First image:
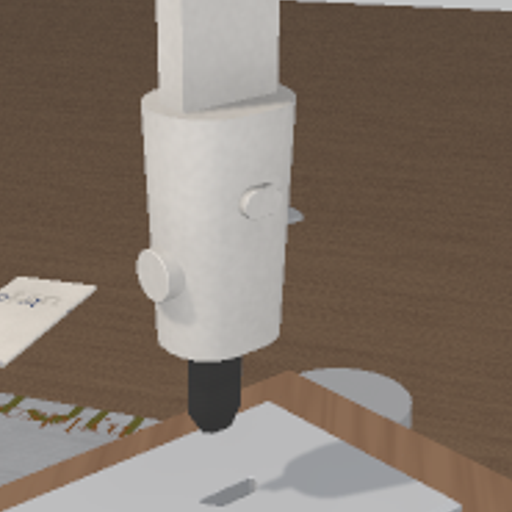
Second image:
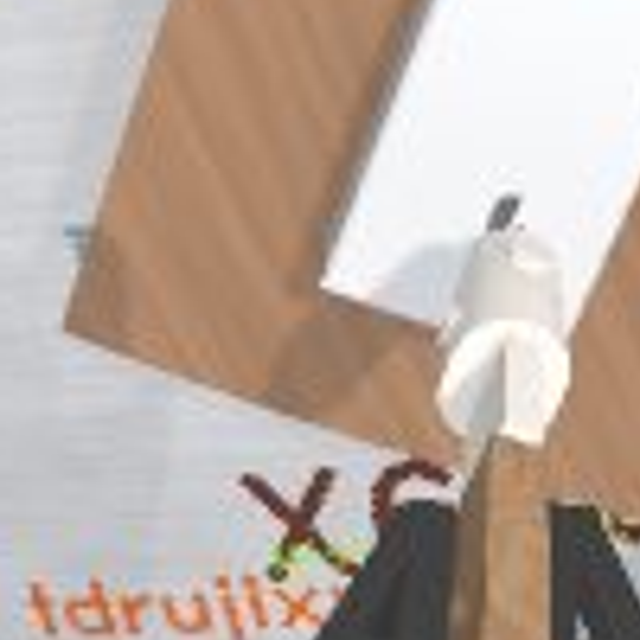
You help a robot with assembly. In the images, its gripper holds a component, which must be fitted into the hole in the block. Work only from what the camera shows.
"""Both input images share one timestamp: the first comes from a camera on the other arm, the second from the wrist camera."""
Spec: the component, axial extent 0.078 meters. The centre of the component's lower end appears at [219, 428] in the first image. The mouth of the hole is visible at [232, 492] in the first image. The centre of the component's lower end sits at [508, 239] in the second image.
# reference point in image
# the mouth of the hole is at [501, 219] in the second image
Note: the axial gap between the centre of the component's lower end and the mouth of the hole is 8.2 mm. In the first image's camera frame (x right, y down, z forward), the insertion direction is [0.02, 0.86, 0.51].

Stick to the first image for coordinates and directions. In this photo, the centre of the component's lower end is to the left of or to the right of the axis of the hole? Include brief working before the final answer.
Tip at [219, 428], hole at [232, 492]
Gap along the axis ≈ 8.2 mm
Pushed straight in, it lands at [221, 497]
Its miss has a component of 10.7 px left
Scale that way ≈ 9.65 px/mm
Offset = 10.7 / 9.65 = 1.1 mm
Final answer: Left
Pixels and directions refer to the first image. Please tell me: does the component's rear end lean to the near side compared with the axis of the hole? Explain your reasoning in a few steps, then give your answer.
If it were straight, the component would be seen about 61° from end-on
It's seen about 58° from end-on
Its rear end leans 61 - 58 = 3° to the near side, so its tip points to the far side
Final answer: Yes
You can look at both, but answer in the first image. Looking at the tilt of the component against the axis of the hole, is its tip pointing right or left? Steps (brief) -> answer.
Tip at [219, 428]
30 mm back along its center line: [219, 130]
If it were straight, that would be at [207, 126]
The difference has a component of 11.5 px right
At about 11.59 px/mm, that's 11.5 / 11.59 = 1.0 mm
Its rear end leans asin(1.0 / 30) = 2° that way, so its tip points left
Final answer: Left
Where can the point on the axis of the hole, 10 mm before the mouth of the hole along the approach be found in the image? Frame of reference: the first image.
[229, 408]
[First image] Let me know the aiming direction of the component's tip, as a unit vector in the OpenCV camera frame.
[-0.02, 0.84, 0.55]
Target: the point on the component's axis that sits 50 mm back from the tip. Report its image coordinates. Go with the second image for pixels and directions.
[501, 489]
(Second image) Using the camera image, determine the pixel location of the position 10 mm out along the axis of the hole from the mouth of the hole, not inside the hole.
[504, 256]
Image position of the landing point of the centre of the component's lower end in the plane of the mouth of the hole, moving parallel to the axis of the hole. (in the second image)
[505, 209]
